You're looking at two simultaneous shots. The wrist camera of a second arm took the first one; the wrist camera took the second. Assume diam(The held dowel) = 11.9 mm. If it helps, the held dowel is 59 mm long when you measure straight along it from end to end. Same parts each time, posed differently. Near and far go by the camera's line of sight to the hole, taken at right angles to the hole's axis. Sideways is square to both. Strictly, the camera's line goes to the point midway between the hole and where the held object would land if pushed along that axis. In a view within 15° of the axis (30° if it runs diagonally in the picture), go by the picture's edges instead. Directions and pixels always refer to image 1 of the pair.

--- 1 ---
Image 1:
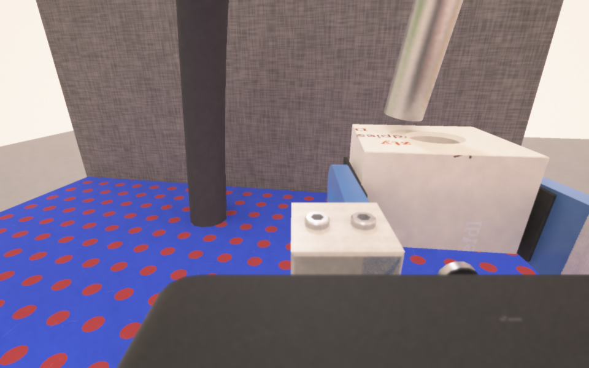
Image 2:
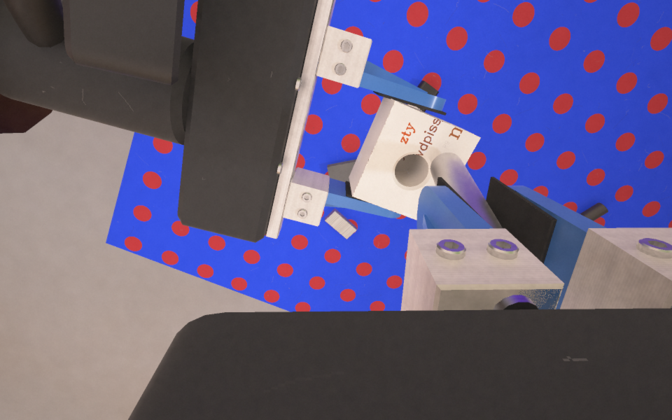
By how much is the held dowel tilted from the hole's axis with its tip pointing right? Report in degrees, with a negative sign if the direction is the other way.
-9
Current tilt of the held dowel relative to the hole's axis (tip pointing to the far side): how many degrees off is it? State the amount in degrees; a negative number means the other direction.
3
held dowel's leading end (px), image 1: [402, 115]
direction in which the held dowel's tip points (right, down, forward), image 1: [-0.12, 0.87, 0.48]

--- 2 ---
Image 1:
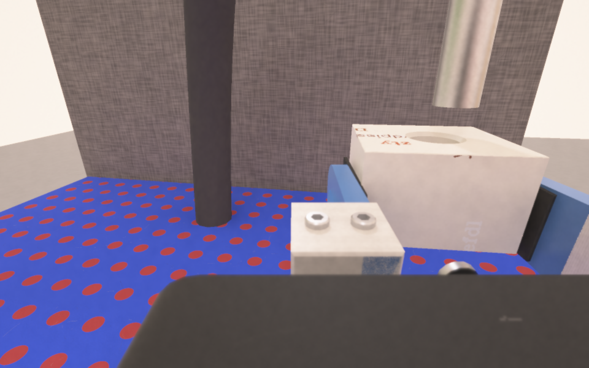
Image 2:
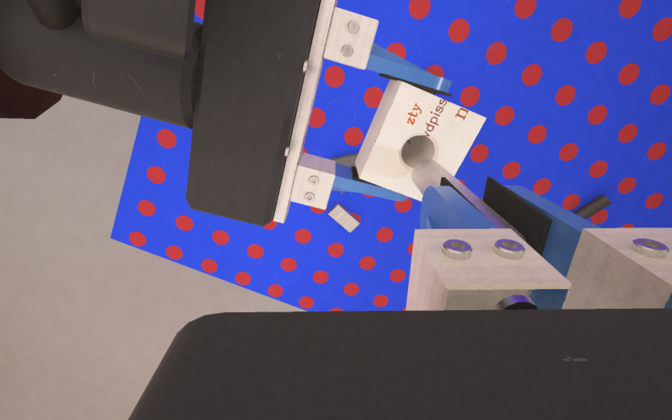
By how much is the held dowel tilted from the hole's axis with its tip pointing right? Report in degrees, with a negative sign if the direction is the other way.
1
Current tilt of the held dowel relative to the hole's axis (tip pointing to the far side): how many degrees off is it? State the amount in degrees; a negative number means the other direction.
-1
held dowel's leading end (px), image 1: [454, 105]
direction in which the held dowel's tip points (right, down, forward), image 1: [0.00, 0.93, 0.36]
